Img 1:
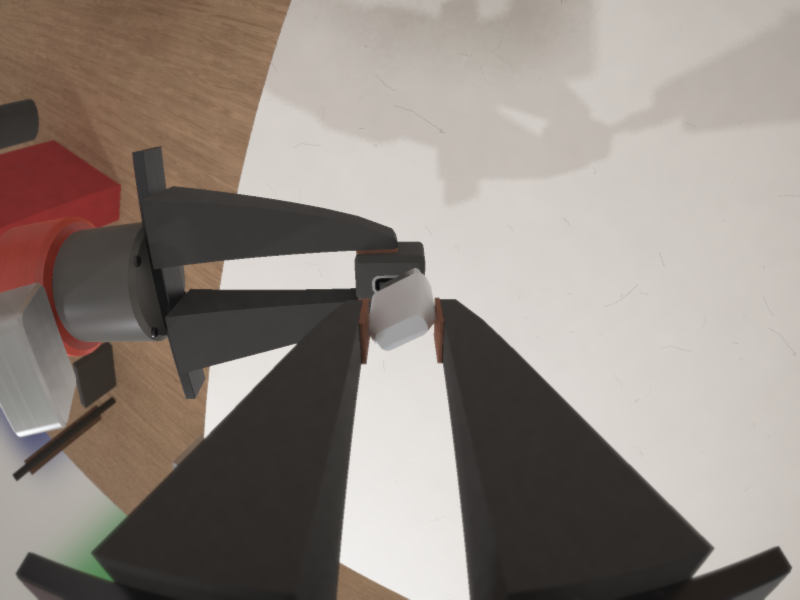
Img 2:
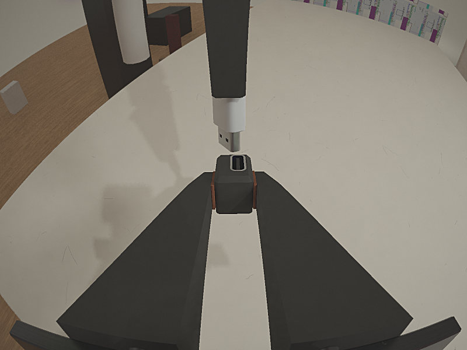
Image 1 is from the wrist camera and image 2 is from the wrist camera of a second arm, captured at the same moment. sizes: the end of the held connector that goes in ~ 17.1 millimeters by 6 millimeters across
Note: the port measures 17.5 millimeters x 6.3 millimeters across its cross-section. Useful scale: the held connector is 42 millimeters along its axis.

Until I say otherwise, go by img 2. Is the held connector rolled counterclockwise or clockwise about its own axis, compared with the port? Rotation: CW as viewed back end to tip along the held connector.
counterclockwise

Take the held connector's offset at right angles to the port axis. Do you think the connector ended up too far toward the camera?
No

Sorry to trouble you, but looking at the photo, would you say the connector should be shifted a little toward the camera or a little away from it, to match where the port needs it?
toward

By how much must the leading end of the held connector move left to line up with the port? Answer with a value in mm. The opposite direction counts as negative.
-4.7

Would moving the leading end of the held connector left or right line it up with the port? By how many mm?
4.7 mm right

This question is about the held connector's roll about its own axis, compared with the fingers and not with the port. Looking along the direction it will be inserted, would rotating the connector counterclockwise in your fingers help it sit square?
No

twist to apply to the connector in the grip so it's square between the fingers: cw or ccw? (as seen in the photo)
cw

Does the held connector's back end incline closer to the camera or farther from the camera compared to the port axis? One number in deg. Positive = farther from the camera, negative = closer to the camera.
1
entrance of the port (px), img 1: (395, 285)
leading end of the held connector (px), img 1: (401, 282)
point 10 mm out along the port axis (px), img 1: (395, 294)
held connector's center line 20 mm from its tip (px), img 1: (401, 303)
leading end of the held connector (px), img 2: (229, 146)
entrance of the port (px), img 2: (238, 162)
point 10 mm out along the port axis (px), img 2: (237, 145)
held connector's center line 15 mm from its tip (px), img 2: (228, 119)
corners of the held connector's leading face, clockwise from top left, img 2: (217, 142), (227, 140), (241, 150), (231, 152)
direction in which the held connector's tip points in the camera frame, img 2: [0.01, 0.88, 0.48]
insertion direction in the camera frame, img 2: [0.01, 0.87, 0.50]
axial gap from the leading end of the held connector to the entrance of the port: 8.5 mm
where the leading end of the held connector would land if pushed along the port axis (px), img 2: (229, 160)
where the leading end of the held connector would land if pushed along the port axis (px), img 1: (401, 274)

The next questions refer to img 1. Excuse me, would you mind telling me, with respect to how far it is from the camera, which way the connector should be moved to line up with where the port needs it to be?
Farther from the camera

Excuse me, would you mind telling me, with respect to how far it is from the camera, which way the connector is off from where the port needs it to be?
Too near the camera
